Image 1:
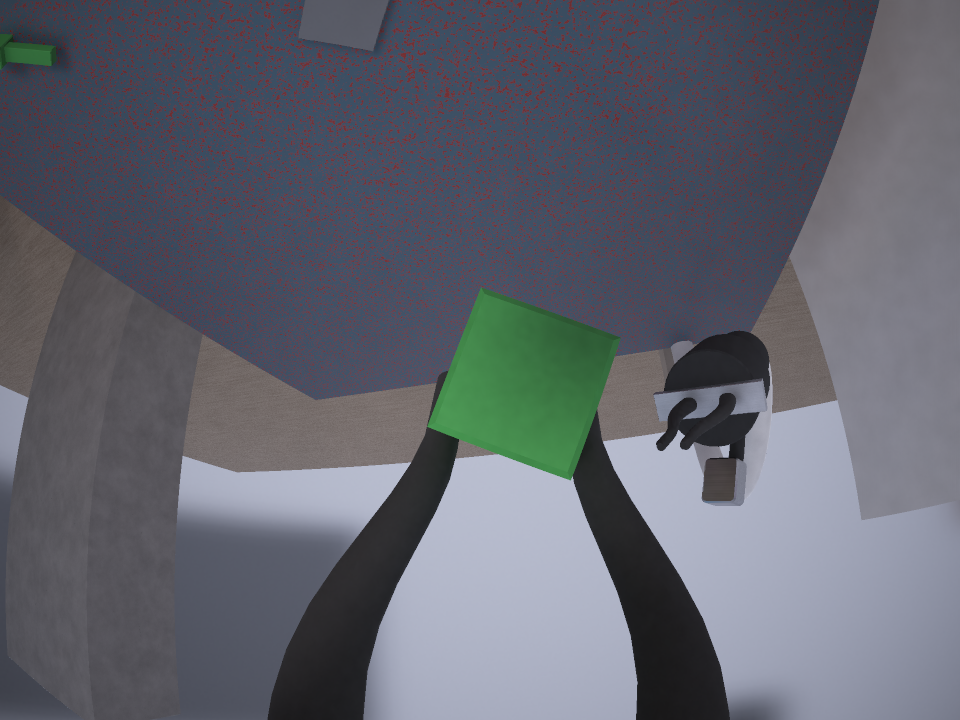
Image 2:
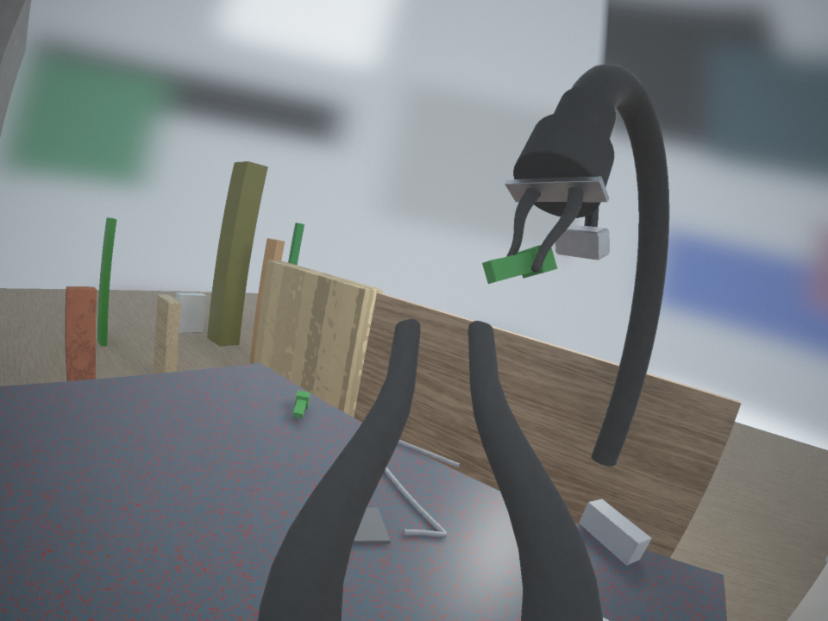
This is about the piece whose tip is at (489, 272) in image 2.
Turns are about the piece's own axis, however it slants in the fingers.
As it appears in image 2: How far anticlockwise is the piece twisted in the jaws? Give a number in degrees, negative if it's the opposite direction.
19

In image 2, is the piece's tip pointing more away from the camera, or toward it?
toward

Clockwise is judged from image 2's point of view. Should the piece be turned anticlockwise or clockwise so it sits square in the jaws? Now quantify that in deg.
clockwise, 19°
